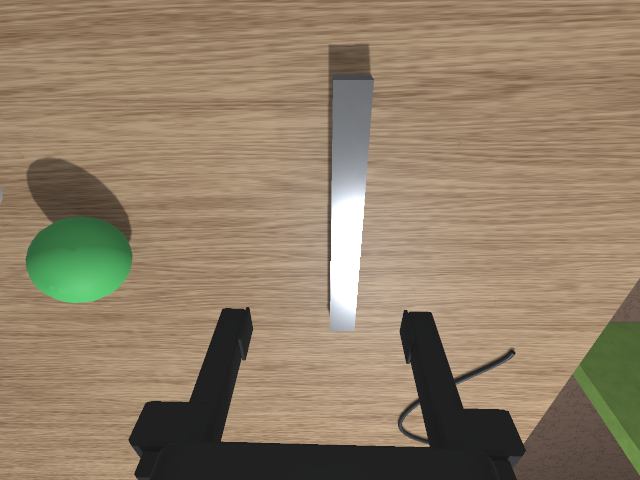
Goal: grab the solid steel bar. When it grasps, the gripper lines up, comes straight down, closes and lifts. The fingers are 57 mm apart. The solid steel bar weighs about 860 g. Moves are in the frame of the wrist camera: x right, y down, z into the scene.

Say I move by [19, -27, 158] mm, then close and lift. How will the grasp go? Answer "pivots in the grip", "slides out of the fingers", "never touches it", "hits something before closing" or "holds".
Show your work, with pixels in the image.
Open fingertips: [312, 243] and [378, 244]
Their height above the table: 7 mm
Way in: clear.
The fingers overlap it by 13 mm from their tips.
Width at the pads: 24 mm
Once gripped, the pads press on it head-on.
Weight: about 860 g
Center of mass: [345, 230], 16 mm horizontally from the middle of where it's gripped
The pads can hold that.
Answer: holds

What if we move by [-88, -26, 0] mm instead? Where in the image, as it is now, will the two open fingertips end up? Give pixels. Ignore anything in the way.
[22, 248] and [169, 250]

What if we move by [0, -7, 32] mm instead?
[265, 288] and [384, 290]

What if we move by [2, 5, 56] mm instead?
[276, 302] and [380, 304]

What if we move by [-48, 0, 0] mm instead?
[125, 317] and [274, 320]

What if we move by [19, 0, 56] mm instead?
[307, 293] and [410, 295]

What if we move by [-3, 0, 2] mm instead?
[244, 316] and [391, 319]

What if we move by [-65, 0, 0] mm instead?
[82, 317] and [230, 320]

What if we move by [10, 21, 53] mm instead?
[289, 333] and [395, 335]
